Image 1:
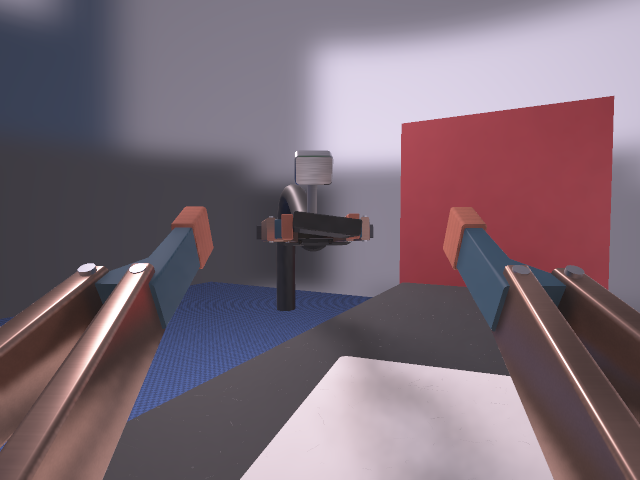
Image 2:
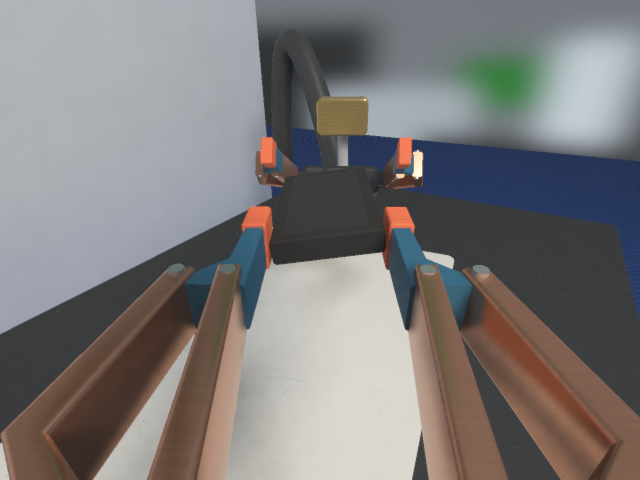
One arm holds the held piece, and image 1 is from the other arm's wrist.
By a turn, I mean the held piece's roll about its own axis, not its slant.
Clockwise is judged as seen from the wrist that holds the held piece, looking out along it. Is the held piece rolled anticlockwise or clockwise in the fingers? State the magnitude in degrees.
Anticlockwise, 8°
